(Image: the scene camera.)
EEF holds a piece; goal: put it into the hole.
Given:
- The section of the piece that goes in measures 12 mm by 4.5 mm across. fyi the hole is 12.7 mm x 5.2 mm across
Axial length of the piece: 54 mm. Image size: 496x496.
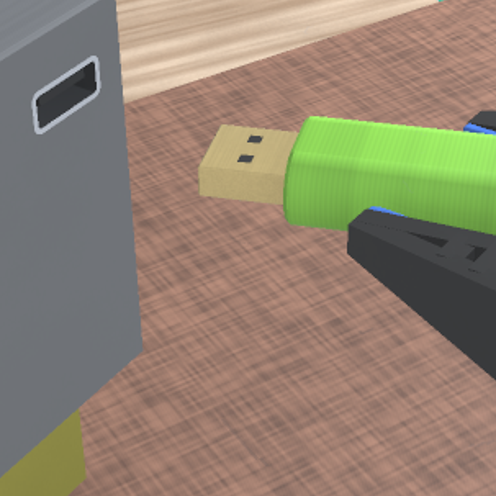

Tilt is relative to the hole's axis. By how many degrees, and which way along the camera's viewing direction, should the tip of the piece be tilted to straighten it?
16.5° away from the camera
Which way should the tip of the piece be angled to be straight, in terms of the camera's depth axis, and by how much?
Away from the camera, 16.5°
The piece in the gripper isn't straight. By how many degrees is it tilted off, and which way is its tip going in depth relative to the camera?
16.5°, tip toward the camera
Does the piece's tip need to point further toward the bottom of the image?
No
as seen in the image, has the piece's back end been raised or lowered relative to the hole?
it's been raised.
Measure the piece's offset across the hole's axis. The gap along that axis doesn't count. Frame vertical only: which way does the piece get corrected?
Toward the top
